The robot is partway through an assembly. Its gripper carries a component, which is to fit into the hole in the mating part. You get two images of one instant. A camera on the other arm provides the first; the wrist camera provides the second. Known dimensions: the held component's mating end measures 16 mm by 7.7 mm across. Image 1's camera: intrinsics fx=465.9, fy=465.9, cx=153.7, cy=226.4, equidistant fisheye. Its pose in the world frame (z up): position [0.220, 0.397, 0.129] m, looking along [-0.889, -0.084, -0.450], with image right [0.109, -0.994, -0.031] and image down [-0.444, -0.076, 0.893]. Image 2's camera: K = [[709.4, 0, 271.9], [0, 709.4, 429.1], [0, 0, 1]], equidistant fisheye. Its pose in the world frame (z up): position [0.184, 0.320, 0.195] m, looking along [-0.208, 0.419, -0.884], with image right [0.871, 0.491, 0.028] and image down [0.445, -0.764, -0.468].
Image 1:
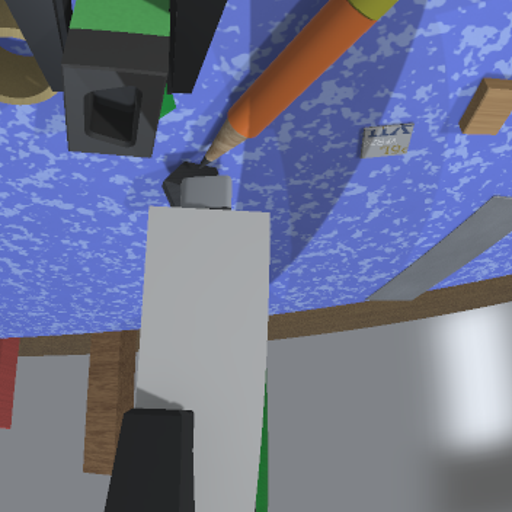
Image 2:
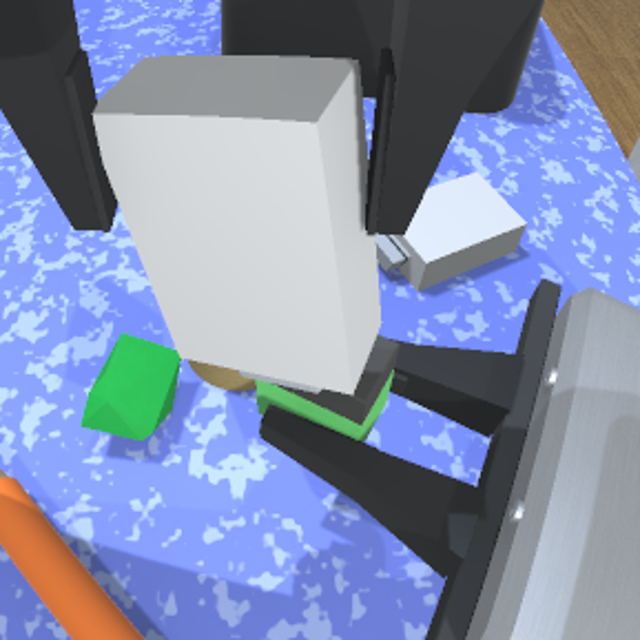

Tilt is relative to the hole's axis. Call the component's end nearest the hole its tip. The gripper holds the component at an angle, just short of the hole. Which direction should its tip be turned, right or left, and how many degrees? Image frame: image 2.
Left, 9.0 degrees
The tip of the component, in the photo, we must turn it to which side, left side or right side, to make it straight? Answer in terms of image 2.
left
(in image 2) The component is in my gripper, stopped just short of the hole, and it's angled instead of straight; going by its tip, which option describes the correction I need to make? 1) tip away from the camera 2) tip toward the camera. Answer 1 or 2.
1
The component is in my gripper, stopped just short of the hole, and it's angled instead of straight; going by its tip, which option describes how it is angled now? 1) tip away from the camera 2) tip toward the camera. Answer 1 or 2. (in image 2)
2
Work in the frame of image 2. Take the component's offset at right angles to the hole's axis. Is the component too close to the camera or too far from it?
Too close
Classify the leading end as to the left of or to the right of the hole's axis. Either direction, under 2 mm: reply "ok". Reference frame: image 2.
Left
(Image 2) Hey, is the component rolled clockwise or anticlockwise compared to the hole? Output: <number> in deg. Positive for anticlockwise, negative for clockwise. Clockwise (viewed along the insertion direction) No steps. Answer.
7.7
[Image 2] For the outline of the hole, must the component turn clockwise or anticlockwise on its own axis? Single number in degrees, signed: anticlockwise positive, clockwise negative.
-7.7
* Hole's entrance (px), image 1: [111, 117]
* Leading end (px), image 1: [204, 190]
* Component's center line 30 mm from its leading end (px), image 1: [195, 374]
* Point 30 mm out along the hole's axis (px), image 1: [94, 282]
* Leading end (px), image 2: [286, 369]
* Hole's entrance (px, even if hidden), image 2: [328, 347]
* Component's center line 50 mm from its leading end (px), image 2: [229, 127]
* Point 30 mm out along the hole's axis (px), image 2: [337, 243]
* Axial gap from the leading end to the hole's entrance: 0.012 m
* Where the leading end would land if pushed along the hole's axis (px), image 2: [286, 405]
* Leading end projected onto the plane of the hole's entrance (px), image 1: [203, 129]
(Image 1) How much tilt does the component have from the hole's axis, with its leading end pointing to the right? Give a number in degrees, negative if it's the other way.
1.0
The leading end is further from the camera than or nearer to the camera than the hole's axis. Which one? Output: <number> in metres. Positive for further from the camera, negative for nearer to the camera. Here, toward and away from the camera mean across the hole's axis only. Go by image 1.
0.002
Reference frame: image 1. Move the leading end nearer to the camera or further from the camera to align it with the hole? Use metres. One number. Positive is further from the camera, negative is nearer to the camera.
-0.002
